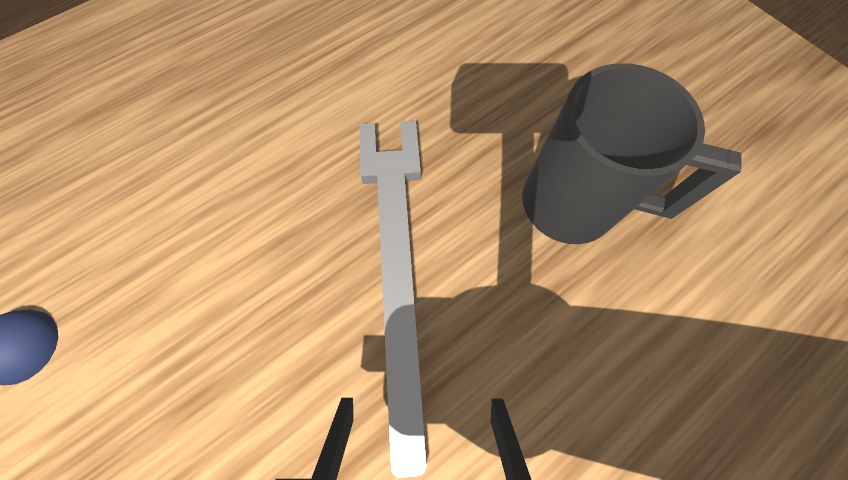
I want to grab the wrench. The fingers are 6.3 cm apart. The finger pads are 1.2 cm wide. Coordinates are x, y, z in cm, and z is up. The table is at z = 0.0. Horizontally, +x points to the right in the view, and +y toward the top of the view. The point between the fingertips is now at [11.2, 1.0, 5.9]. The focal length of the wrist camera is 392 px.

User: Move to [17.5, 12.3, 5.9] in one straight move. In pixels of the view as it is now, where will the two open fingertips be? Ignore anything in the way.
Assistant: [477, 189] and [589, 190]

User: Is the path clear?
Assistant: No

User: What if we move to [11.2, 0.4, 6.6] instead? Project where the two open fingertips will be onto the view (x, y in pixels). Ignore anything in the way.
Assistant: [350, 421] and [493, 423]

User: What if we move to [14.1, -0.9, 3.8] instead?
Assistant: [416, 445] and [543, 447]

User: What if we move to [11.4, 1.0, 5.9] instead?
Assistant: [357, 407] and [493, 408]
